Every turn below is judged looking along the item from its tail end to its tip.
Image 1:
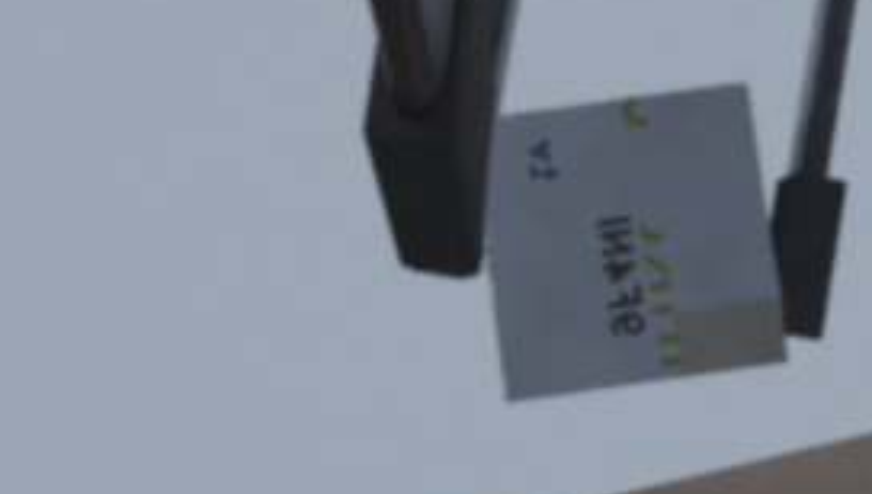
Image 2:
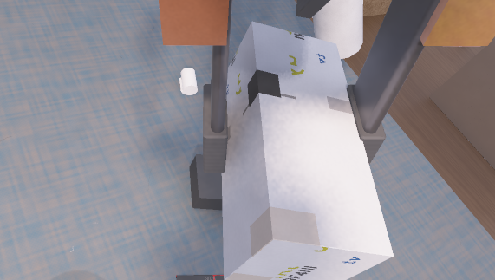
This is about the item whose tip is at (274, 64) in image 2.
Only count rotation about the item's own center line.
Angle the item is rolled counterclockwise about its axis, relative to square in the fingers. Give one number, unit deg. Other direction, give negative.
-17.7
